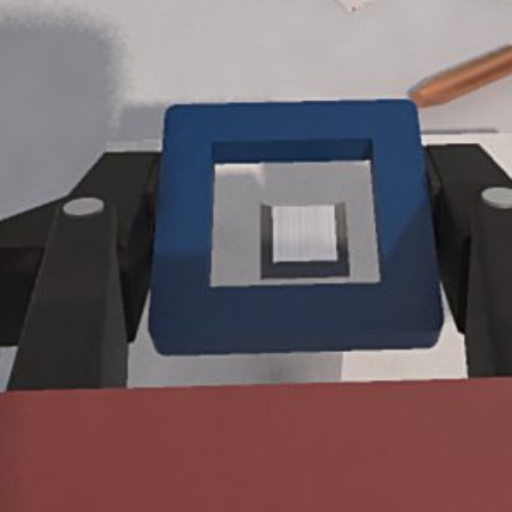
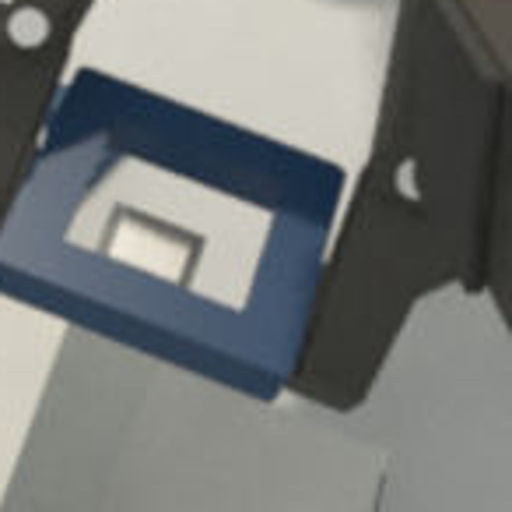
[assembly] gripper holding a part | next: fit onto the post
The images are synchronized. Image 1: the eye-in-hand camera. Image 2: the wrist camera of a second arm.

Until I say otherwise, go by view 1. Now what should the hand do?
It's lined up and straight, so push it straight on.
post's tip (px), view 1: (304,232)
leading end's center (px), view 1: (294,229)
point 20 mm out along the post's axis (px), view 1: (303,148)
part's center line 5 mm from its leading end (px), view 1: (293,210)
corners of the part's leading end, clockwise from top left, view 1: (170,127), (412,122), (440,349), (153,357)
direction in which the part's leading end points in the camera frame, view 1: [0.00, 0.56, 0.83]
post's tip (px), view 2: (152,242)
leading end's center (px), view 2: (165,241)
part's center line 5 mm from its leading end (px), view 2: (176,213)
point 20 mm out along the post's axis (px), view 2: (198,128)
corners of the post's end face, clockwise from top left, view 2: (128,205), (194,232), (177,281), (109,253)
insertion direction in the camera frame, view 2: [-0.21, 0.71, 0.67]
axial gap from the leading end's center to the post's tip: 1.1 mm
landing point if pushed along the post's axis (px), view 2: (163,246)
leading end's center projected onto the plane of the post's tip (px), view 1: (294,233)
